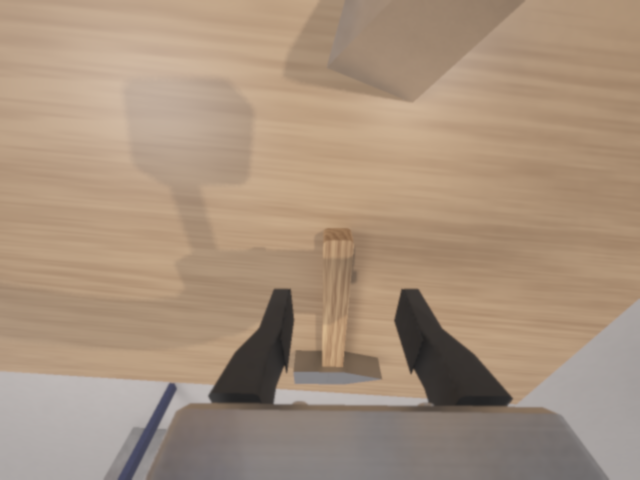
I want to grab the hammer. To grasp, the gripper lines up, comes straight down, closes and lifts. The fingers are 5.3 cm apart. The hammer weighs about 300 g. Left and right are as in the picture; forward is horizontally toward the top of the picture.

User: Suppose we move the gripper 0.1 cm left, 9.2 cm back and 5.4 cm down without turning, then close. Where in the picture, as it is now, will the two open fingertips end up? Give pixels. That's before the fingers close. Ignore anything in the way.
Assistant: (305, 329) and (362, 329)

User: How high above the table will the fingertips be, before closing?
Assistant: 0.7 cm

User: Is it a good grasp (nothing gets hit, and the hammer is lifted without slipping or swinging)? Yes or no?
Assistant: Yes

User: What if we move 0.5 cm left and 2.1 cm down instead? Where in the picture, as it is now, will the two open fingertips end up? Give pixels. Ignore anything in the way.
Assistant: (288, 276) and (378, 276)
